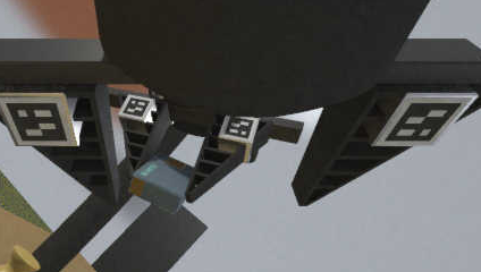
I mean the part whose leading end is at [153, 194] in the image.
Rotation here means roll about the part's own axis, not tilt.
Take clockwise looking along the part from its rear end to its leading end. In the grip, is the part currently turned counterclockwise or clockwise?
counterclockwise
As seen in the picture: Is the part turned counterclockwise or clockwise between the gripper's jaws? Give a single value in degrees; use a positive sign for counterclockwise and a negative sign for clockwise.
-11
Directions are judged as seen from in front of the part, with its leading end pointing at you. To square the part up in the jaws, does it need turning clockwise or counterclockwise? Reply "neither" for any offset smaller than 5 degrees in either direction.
counterclockwise
